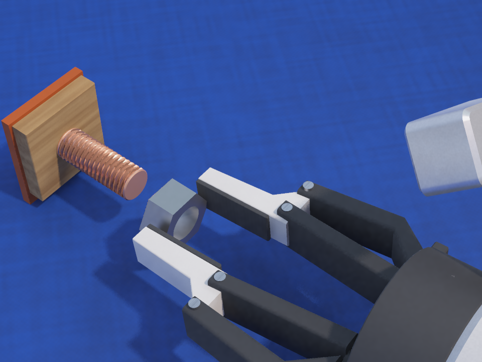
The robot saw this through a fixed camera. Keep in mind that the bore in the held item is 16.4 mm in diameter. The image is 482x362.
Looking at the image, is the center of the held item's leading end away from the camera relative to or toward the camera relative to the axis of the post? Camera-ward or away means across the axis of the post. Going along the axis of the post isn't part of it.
Toward
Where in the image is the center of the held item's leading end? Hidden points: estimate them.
x=161, y=207
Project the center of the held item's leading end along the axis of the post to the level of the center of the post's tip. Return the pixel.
x=130, y=187
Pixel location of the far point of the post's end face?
x=142, y=189
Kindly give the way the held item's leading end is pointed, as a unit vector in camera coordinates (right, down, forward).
[-0.79, -0.47, 0.40]
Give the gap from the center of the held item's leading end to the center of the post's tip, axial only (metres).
0.018 m
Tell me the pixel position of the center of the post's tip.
x=136, y=185
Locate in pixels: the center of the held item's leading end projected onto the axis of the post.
x=167, y=205
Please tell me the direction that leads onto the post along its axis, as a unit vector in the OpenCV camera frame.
[-0.79, -0.47, 0.40]
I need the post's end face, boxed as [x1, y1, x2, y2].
[124, 170, 147, 199]
